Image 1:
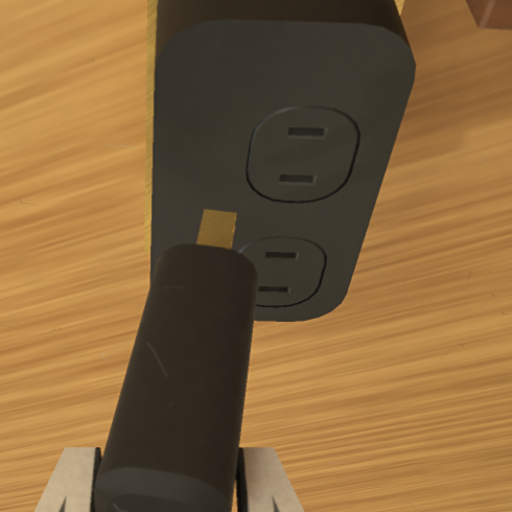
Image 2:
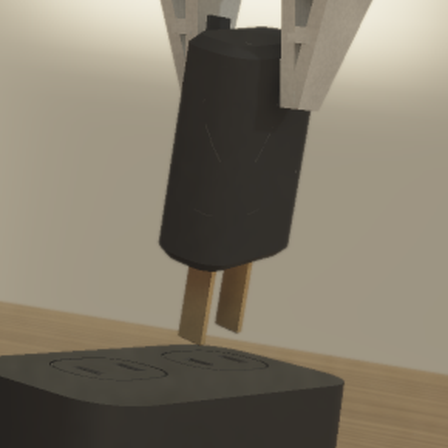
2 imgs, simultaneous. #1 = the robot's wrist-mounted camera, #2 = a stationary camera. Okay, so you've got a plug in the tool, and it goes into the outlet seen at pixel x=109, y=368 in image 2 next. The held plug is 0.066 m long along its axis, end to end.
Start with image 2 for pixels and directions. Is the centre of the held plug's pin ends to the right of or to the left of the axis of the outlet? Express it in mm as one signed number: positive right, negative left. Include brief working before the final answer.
Tip at x=209, y=334, outlet at x=109, y=368
Gap along the axis ≈ 9.9 mm
Pushed straight in, it lands at x=203, y=380
Its miss has a component of 95.4 px right
Scale that way ≈ 4.64 px/mm
Offset = 95.4 / 4.64 = 20.6 mm
Answer: 20.6
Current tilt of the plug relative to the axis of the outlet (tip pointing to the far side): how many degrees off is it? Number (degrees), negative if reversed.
13
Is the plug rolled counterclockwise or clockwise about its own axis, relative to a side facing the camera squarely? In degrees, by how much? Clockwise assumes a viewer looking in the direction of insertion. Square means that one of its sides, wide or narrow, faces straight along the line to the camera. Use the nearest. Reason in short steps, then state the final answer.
Across its tip, its midline runs from x=198, y=329 to x=220, y=340
Square to the camera, that would run from x=195, y=332 to x=224, y=337
So it's rolled about 36° clockwise
Answer: Clockwise, 36°
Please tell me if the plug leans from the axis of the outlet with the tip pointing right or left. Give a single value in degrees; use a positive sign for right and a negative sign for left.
-1
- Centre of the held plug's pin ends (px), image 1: x=218, y=238
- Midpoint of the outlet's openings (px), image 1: x=301, y=157
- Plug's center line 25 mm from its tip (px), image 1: x=201, y=328
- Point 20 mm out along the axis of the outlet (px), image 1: x=313, y=234
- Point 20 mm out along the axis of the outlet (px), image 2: x=121, y=276
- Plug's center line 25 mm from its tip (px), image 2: x=227, y=225
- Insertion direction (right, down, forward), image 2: [-0.13, 0.99, -0.02]
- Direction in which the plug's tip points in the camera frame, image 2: [-0.15, 0.97, 0.22]
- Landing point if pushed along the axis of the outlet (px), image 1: x=217, y=201
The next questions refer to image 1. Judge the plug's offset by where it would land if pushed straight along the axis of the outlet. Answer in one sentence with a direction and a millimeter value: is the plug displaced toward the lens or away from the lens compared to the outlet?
It is displaced 10.4 mm away from the lens.
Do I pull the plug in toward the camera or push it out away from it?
Pull it in toward the camera, 10.4 mm.
